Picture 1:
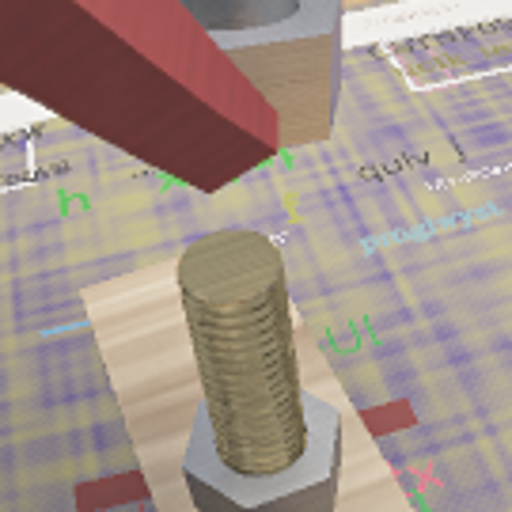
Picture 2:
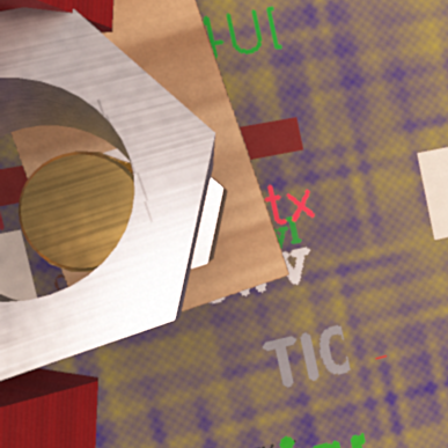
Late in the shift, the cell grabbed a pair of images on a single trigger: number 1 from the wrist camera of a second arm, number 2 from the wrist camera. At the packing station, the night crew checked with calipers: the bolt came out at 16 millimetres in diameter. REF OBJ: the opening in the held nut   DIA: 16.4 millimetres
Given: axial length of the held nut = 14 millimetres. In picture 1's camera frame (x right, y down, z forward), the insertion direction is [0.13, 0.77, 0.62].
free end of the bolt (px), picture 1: (228, 262)
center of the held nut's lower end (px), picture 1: (234, 106)
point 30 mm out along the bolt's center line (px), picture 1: (196, 87)
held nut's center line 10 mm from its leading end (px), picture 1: (231, 32)
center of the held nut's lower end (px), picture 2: (52, 213)
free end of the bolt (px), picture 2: (82, 211)
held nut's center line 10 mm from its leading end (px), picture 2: (24, 195)
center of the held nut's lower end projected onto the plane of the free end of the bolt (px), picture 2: (118, 213)
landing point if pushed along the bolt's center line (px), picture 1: (258, 260)
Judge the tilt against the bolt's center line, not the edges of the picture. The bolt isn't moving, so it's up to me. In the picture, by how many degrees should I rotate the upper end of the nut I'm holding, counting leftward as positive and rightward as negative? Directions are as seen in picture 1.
6°
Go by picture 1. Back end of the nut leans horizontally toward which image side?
Right
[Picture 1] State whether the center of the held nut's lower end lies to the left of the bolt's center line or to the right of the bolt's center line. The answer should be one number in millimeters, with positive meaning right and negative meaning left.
4.3
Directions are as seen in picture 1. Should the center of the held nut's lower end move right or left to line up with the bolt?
left
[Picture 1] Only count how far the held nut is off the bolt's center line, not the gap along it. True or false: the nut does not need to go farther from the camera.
False
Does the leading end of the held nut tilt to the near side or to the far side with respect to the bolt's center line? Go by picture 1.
near side
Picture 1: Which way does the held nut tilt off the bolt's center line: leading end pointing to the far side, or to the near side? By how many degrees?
near side, 7°
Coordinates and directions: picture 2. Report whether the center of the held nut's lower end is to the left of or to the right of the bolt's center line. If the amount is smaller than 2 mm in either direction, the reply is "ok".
right
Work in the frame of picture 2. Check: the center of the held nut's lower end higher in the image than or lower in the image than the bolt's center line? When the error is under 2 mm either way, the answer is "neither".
neither
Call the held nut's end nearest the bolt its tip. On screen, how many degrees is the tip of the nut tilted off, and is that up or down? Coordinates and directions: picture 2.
8°, down
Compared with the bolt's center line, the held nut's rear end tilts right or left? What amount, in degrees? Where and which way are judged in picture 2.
right, 6°
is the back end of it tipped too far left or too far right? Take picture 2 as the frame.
right
